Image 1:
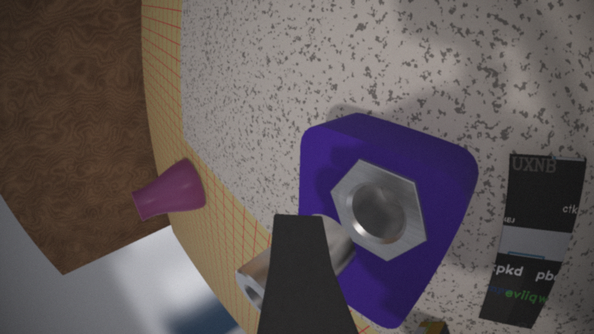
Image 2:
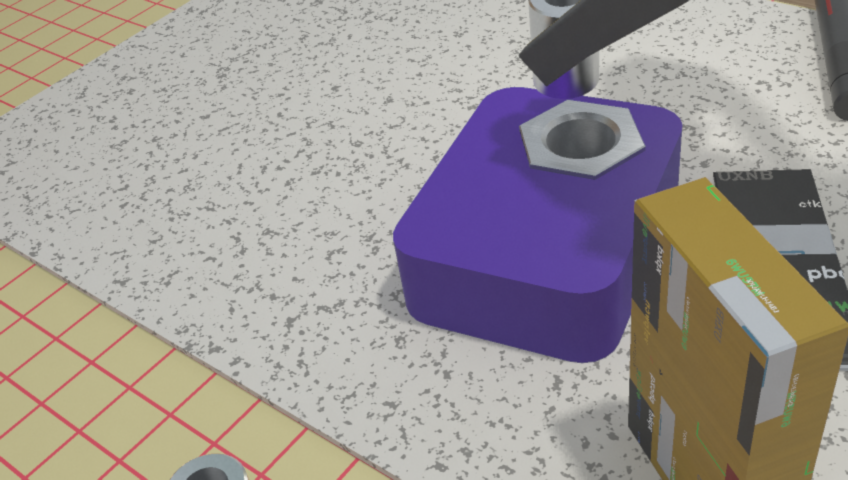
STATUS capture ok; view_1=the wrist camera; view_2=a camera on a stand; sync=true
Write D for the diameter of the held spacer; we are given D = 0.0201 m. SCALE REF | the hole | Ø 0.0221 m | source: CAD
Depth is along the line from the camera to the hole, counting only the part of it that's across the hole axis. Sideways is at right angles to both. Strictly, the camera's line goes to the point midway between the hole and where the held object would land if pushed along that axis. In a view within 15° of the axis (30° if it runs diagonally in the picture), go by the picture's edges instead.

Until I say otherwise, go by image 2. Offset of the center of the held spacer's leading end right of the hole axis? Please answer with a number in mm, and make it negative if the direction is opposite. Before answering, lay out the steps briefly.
Leading end at (565, 78), hole at (580, 134)
Gap along the axis ≈ 20.9 mm
Pushed straight in, it lands at (567, 134)
Its miss has a component of 12.9 px left
Scale that way ≈ 3.17 px/mm
Offset = 12.9 / 3.17 = 4.1 mm
Answer: -4.1
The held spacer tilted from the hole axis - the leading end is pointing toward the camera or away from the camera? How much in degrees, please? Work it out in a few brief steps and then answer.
If it were straight, the held spacer would be seen about 57° from end-on
It's seen about 53° from end-on
Its rear end leans 57 - 53 = 4° toward the camera, so its leading end points away from the camera
Answer: 4 degrees away
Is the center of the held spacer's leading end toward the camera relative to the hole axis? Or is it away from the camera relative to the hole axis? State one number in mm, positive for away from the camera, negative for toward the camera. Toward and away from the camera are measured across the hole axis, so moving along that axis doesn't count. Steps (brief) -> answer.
Image 2: leading end at (565, 78), hole at (580, 134)
Image 1: leading end at (329, 241), hole at (374, 214)
Let g be the gap along the axis, d the offset away from image 2's camera, and s the offset to the right in image 2
s ≈ -4.1 mm
In image 2 it looks 17.3 mm out along the axis: 0.81 g + 0.59 d = 17.3
In image 1 it looks 15.9 mm out along the axis: 0.68 g - 0.52 d - 0.52 s = 15.9
Solving: g = 20.8 mm, d = 0.7 mm
Answer: 0.7
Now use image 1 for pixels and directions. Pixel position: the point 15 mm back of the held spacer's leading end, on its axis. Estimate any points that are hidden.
(295, 270)
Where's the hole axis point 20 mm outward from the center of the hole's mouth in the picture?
(341, 244)
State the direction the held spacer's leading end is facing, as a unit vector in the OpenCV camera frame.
[0.69, -0.40, 0.61]
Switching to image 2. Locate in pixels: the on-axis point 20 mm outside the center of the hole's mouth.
(579, 81)
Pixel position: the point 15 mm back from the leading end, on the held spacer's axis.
(564, 37)
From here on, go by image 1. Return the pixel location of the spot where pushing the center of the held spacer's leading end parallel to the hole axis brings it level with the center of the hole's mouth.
(365, 211)
